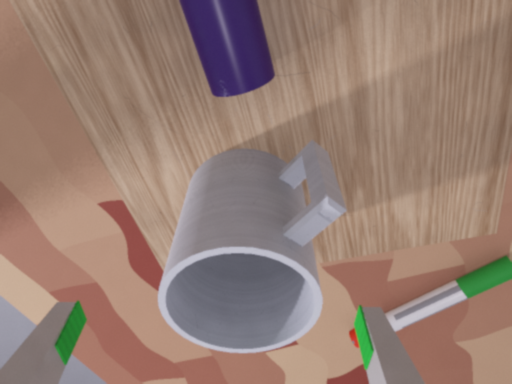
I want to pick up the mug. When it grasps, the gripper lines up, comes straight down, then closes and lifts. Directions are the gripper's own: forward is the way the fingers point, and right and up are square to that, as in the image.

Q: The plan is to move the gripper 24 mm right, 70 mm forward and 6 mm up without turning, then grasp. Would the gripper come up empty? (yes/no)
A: yes

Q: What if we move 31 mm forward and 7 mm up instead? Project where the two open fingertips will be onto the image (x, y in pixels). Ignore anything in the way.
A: [113, 226] and [340, 230]

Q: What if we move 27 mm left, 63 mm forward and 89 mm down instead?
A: [119, 315] and [260, 317]

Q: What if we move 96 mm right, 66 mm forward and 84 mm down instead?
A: [328, 309] and [469, 311]

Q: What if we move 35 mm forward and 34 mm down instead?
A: [135, 293] and [324, 296]

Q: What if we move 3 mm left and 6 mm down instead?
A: [78, 322] and [342, 327]

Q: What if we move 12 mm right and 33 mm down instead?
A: [141, 369] and [374, 373]
